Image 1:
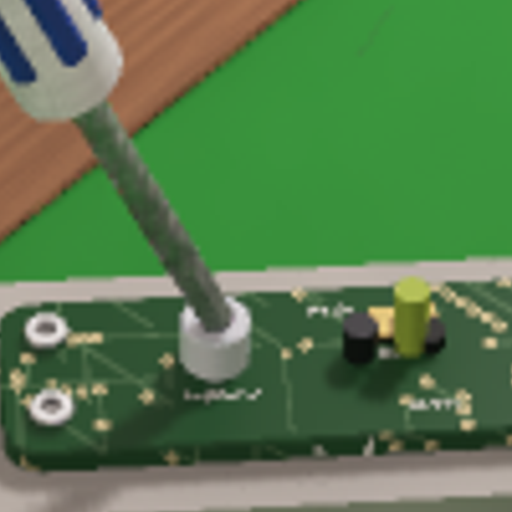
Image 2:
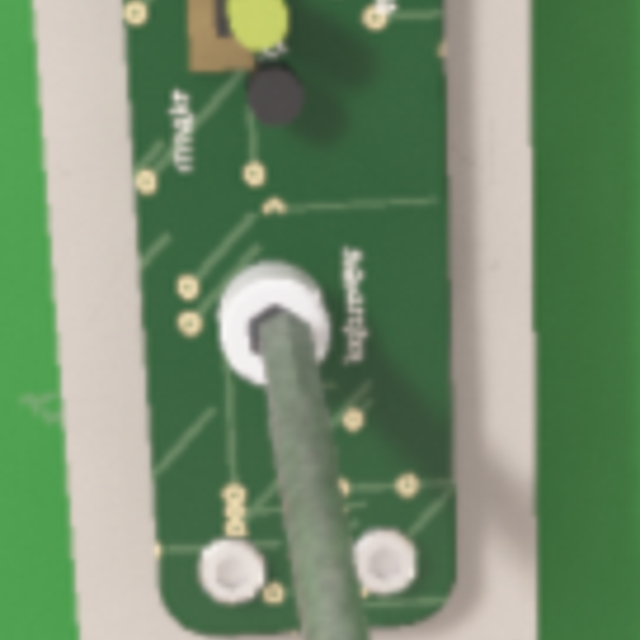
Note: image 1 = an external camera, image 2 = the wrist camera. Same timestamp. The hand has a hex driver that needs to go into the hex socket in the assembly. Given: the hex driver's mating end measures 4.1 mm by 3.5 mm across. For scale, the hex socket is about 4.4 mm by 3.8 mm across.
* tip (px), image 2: (284, 333)
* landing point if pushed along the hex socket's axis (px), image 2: (284, 331)
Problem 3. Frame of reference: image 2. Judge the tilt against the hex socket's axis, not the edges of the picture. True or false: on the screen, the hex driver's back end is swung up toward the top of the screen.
False
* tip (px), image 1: (217, 318)
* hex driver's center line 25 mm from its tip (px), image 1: (133, 180)
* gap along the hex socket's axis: 1 mm
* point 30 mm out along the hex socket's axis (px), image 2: (295, 442)
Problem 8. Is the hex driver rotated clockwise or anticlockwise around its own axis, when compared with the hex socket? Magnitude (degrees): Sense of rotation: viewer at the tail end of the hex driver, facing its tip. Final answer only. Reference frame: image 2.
1 deg clockwise
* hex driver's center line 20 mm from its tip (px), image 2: (314, 507)
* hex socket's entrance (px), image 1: (215, 318)
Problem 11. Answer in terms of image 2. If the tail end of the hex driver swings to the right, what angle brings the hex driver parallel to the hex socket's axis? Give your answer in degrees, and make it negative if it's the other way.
-3
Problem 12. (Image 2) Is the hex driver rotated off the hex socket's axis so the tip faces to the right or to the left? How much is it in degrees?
3 deg left
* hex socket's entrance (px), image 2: (275, 333)
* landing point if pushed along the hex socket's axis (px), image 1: (217, 323)
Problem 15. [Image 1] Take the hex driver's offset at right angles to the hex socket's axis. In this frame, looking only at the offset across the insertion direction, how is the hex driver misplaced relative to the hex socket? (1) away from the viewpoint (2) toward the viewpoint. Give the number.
2
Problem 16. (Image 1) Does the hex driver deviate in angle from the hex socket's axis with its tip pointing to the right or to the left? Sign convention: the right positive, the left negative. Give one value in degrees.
21
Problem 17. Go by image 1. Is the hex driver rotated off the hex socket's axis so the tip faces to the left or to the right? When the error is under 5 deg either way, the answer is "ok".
right
